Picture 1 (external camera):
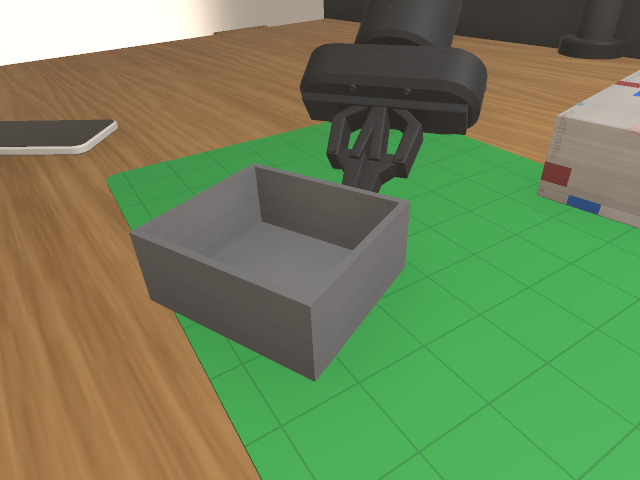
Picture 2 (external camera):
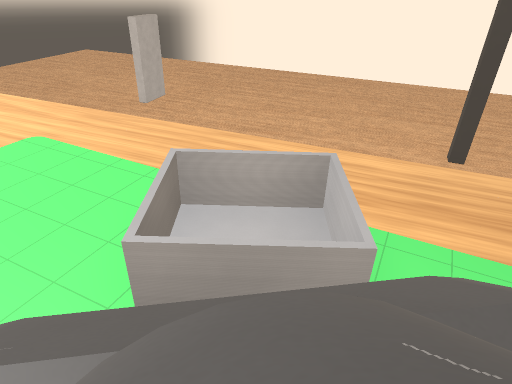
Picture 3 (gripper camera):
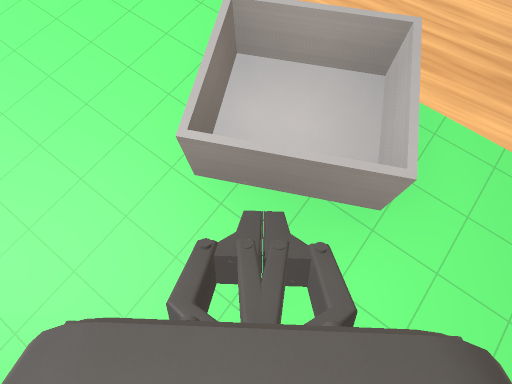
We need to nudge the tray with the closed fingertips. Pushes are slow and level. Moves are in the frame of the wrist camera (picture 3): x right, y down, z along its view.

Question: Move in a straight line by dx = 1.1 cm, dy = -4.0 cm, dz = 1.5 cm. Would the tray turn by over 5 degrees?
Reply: No.
